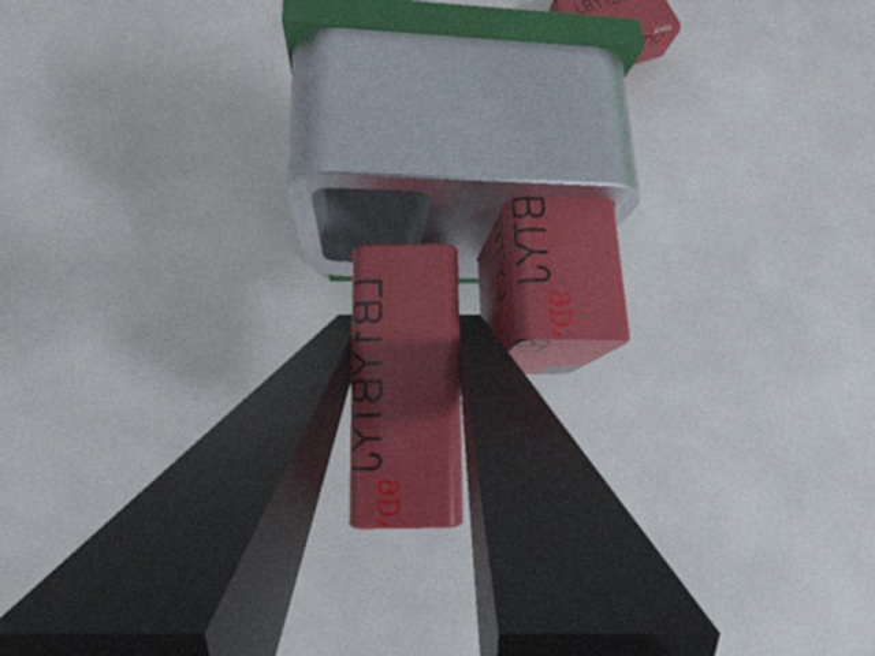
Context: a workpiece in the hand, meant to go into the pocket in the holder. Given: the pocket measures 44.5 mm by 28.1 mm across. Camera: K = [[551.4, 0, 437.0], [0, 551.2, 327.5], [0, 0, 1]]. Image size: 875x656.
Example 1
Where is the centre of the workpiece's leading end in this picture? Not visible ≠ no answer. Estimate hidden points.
x=408, y=267
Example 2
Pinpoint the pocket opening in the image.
x=371, y=231
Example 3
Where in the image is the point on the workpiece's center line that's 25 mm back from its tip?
x=409, y=352
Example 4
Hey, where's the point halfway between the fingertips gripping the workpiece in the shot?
x=409, y=325
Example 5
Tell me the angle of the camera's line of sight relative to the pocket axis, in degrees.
64.9
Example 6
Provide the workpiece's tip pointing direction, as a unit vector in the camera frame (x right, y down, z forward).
[-0.01, -0.98, 0.17]
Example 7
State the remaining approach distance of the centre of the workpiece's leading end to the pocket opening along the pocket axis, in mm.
4 mm
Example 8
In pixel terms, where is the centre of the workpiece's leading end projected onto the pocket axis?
x=371, y=246
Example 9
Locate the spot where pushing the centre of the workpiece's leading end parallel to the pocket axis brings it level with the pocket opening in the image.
x=408, y=253
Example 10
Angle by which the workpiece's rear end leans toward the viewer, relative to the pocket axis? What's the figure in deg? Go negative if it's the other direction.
-5.2
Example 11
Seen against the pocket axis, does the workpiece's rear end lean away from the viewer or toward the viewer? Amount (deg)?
5.2 degrees away
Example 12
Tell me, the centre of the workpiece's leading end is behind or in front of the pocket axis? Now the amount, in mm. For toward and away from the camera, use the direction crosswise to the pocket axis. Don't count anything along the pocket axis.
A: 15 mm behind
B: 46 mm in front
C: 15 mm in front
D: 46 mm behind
A
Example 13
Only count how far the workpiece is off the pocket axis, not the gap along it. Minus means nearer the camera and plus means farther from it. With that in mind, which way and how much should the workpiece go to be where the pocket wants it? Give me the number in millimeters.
-15 mm
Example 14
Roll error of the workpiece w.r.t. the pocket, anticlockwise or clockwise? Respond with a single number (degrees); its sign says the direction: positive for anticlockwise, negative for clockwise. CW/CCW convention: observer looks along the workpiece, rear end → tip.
7.1
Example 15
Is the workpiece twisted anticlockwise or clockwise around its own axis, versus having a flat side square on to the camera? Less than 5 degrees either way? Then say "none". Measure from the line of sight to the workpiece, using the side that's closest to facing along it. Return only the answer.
none
